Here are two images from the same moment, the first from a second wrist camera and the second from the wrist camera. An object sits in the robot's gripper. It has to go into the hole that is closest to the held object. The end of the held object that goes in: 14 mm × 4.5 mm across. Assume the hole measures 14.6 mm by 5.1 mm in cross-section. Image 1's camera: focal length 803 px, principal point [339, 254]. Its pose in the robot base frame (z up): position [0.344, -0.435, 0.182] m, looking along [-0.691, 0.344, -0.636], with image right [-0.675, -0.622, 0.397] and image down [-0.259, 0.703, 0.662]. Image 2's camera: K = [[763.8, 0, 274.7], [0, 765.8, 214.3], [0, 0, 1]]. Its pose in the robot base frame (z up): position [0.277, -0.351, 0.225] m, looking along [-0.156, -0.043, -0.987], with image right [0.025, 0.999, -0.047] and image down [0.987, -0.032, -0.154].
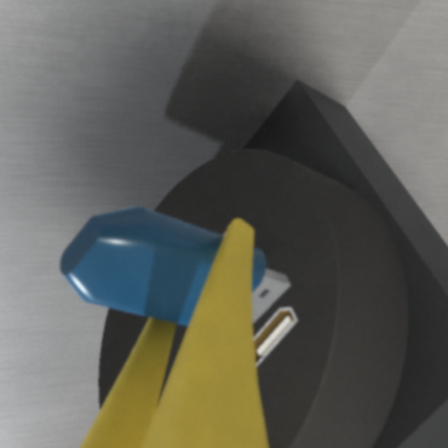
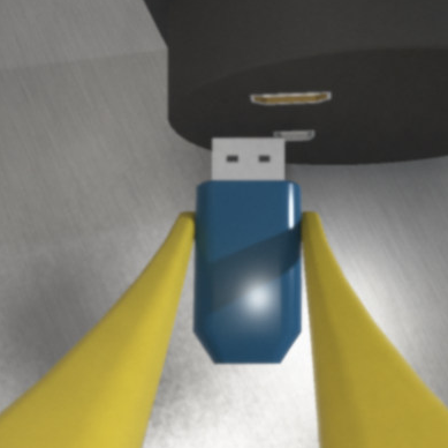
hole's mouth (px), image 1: [270, 334]
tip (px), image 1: [265, 299]
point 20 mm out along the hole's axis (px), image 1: [196, 315]
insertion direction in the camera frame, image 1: [0.68, 0.26, 0.69]
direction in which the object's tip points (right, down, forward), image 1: [0.64, 0.25, 0.72]
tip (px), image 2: [248, 140]
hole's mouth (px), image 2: [290, 98]
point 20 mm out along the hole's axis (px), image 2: [293, 198]
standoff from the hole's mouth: 8.2 mm
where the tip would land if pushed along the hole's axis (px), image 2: [248, 100]
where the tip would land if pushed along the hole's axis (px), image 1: [294, 308]
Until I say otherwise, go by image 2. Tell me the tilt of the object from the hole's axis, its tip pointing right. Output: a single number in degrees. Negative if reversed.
+1
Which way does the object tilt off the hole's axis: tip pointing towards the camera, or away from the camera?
away
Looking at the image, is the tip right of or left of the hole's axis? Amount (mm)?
left, 8.6 mm
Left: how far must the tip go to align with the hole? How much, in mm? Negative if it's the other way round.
-8.6
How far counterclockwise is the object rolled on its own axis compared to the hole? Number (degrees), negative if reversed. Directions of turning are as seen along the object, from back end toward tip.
-3
